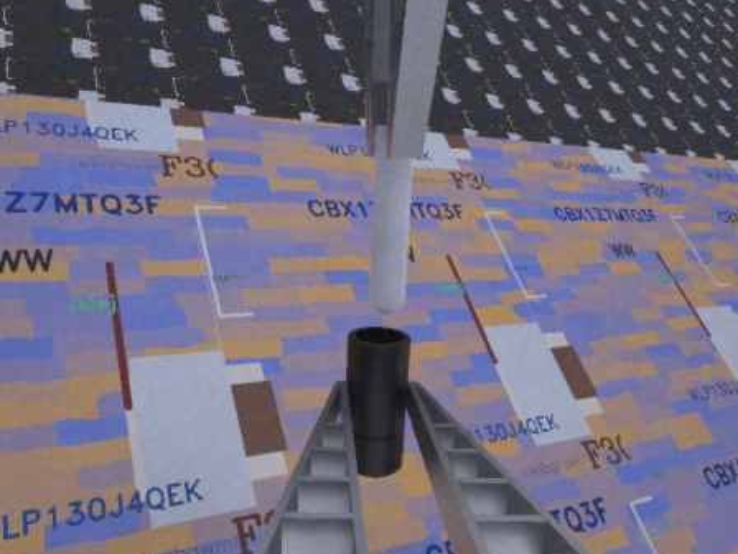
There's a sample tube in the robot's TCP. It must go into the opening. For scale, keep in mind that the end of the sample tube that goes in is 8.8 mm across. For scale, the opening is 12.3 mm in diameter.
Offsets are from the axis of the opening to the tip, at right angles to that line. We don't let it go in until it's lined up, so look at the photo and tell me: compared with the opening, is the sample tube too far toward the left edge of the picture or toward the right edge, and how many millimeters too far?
Toward the right edge, 1.5 mm
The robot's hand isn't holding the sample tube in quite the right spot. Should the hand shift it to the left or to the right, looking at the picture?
It should shift it to the left.
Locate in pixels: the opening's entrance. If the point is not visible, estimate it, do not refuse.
(379, 335)
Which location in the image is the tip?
(386, 312)
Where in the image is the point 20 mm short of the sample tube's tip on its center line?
(390, 232)
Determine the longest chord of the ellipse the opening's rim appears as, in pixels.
49 px
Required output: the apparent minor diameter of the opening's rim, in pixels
15 px
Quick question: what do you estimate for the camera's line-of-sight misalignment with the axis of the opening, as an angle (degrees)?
72 degrees
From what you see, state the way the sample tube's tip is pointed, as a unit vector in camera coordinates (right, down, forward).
[-0.01, 0.95, 0.30]
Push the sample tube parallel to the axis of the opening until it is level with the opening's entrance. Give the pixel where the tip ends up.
(384, 335)
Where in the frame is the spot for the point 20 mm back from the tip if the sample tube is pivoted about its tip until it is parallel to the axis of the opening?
(390, 232)
